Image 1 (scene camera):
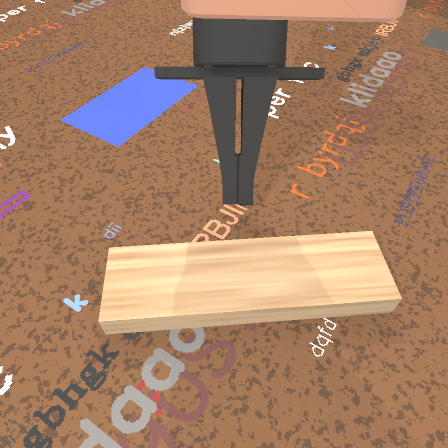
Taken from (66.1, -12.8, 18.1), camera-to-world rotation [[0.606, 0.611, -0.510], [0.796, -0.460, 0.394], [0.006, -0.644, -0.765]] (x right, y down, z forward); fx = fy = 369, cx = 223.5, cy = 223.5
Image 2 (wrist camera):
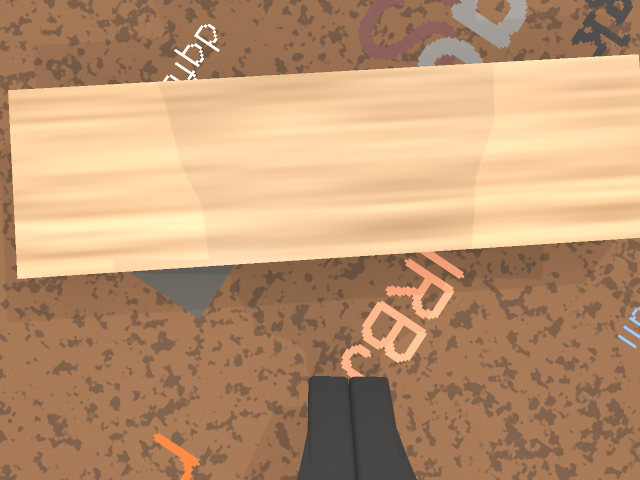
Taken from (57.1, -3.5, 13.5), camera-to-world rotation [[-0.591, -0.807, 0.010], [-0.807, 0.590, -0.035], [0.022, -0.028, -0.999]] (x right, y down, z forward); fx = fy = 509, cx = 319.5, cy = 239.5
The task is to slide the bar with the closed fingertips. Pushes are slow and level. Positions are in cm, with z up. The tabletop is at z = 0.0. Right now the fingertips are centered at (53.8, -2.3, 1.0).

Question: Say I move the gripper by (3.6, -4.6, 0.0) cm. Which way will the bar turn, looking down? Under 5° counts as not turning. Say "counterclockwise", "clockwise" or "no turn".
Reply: counterclockwise
